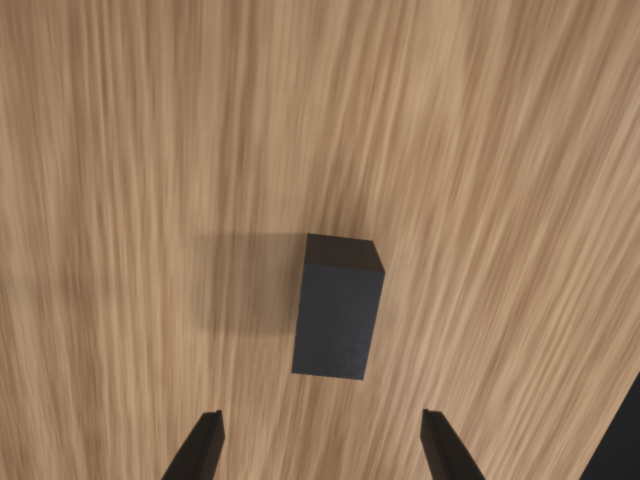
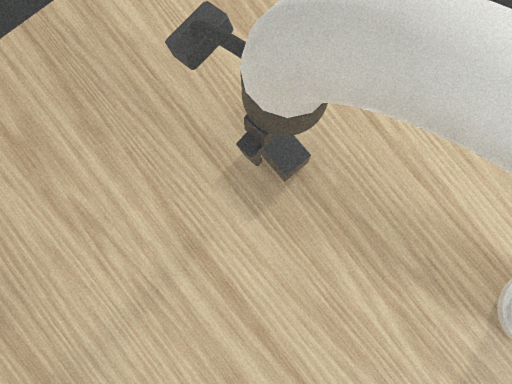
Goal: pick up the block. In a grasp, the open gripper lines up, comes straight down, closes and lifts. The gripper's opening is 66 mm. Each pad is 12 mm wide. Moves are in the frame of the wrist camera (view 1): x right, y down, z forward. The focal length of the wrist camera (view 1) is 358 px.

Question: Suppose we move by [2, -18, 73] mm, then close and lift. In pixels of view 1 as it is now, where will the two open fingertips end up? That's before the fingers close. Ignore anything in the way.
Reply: [263, 320] and [386, 320]

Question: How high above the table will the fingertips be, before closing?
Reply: 27 mm

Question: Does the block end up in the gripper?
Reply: Yes.

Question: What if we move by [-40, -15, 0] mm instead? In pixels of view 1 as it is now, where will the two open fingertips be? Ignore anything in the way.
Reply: [103, 379] and [300, 378]
